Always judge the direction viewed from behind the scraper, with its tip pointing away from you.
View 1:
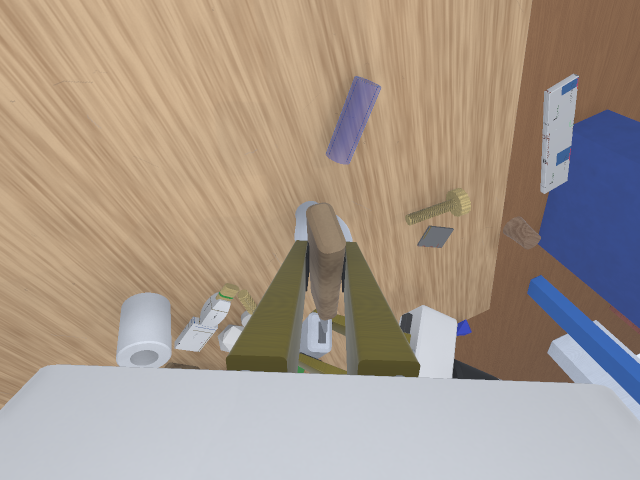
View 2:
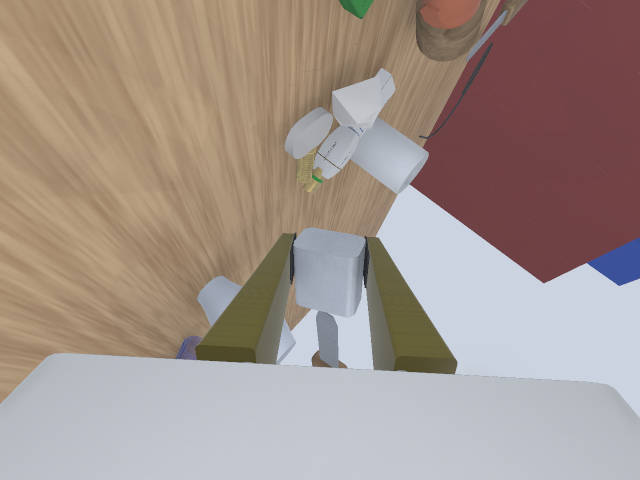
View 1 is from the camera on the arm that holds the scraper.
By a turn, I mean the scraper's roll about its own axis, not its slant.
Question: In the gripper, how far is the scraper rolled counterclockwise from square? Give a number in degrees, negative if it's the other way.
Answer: +19
